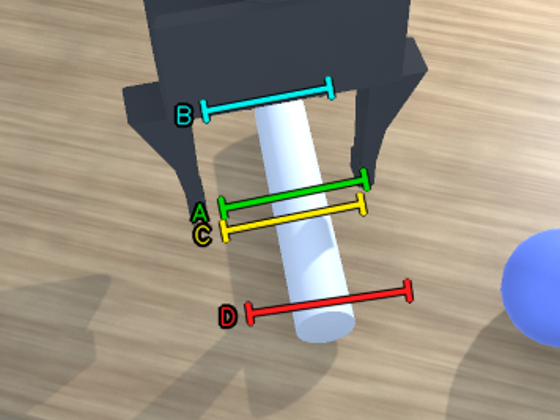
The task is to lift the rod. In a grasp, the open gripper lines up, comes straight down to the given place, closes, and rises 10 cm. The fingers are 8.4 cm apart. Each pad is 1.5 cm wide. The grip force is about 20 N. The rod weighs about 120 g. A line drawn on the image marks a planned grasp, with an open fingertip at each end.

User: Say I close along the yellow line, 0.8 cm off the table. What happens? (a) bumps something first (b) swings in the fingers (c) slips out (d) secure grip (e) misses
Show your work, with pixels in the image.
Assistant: Open fingertips: [224, 231] and [361, 203]
Way in: clear.
The fingers overlap it by 2.4 cm from their tips.
Width at the pads: 3.2 cm
Once gripped, the pads press on it head-on.
Weight: about 120 g
Center of mass: [300, 209], 0.1 cm horizontally from the middle of where it's gripped
The pads can hold that.
Answer: d
